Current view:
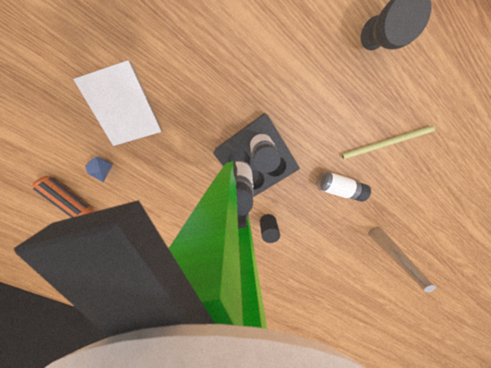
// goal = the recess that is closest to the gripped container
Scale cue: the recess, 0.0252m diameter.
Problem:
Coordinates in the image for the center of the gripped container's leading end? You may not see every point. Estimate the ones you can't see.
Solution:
[239, 171]
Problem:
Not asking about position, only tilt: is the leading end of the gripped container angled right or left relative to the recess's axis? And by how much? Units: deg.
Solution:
1° right
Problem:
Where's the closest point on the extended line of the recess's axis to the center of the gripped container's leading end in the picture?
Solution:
[239, 170]
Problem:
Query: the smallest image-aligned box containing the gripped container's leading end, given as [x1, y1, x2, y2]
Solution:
[229, 161, 249, 180]
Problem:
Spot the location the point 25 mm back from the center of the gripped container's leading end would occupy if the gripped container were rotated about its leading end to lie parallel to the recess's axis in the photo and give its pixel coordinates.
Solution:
[239, 182]
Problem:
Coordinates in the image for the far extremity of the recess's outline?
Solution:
[239, 171]
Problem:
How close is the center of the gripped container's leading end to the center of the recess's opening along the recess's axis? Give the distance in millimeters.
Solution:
Unclear at this size: probably 10 to 32 mm. A closer look would help.
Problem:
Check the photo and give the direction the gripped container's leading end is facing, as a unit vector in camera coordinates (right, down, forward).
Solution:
[0.00, -0.43, 0.90]
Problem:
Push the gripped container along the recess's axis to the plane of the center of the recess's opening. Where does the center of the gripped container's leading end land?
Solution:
[239, 161]
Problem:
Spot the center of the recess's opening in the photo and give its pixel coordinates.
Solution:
[239, 160]
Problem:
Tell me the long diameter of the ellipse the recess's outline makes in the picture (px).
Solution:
22
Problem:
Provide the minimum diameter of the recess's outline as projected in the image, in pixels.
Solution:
21
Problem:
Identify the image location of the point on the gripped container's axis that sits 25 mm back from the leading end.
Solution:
[238, 181]
